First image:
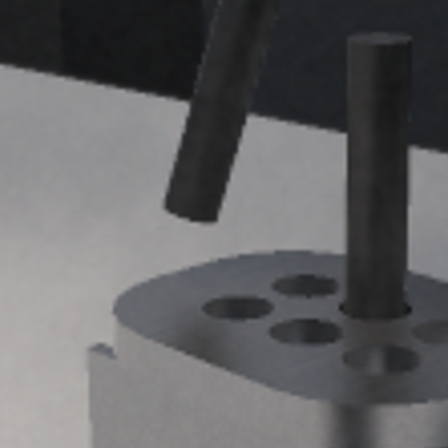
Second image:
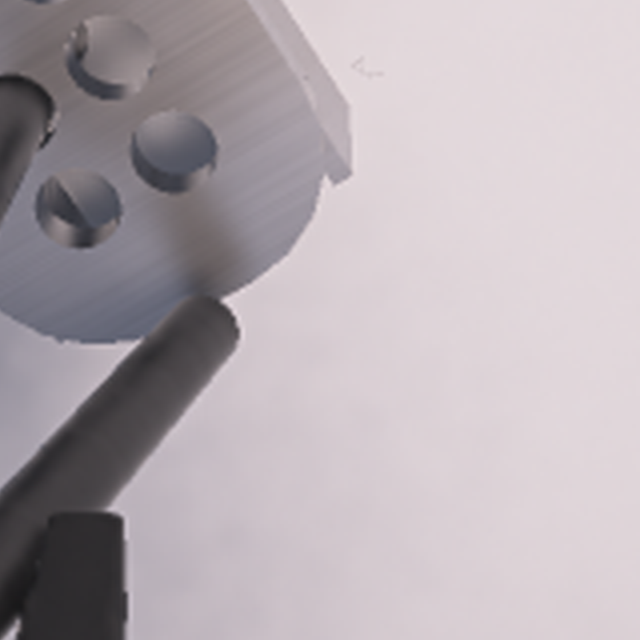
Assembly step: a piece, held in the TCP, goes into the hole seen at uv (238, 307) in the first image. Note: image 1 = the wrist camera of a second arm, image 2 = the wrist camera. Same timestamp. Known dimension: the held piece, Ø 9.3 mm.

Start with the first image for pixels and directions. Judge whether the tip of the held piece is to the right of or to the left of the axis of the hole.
left
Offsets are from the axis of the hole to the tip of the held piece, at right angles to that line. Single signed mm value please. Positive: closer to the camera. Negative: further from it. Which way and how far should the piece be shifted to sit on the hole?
19
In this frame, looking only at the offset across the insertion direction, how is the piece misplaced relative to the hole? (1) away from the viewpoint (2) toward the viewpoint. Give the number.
1
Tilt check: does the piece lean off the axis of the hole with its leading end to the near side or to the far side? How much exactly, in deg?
0 degrees
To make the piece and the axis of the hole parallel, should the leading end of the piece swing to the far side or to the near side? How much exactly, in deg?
0 degrees
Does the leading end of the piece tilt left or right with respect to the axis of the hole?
left
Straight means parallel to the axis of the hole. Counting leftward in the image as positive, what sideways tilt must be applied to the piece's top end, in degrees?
16°
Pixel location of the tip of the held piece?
(190,213)
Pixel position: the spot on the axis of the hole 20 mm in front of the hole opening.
(237,180)
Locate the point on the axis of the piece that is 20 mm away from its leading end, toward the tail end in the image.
(223,96)
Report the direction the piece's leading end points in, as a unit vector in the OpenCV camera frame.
[-0.27, 0.93, 0.27]
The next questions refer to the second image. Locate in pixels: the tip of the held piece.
(204,329)
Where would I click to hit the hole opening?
(174,152)
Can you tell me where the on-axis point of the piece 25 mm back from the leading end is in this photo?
(125,419)
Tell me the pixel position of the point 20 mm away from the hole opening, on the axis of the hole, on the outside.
(158,212)
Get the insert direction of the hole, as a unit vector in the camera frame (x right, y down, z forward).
[0.00, -0.28, 0.96]
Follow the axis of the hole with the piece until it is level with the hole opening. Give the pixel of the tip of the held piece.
(209,296)
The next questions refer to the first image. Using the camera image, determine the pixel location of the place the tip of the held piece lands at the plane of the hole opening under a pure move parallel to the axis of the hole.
(191,269)
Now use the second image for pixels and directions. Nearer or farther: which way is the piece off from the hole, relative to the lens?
Farther
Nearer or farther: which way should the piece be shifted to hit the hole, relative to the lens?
Nearer
